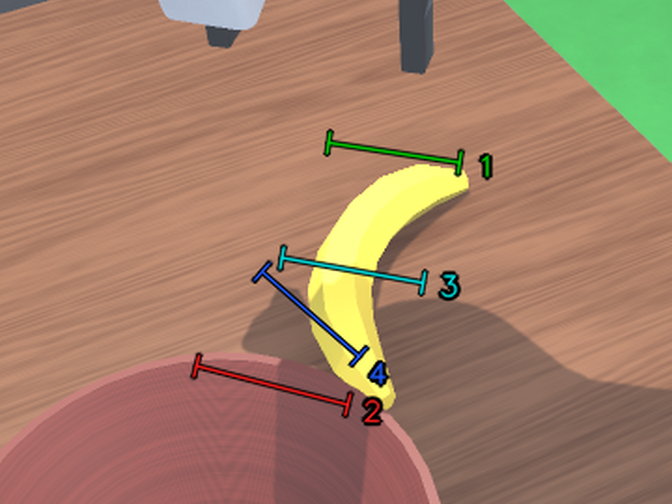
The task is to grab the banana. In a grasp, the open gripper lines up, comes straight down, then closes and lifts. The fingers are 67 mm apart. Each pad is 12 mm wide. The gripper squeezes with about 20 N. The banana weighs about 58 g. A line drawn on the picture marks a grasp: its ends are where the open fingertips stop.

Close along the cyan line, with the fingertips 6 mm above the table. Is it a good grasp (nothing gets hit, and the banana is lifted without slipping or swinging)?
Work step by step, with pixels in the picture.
Open fingertips: [282, 257] and [423, 282]
Way in: clear.
The fingers overlap it by 18 mm from their tips.
Width at the pads: 28 mm
Once gripped, the pads press on it head-on.
Weight: about 58 g
Center of mass: [367, 260], 9 mm horizontally from the middle of where it's gripped
The pads can hold that.
Answer: Yes
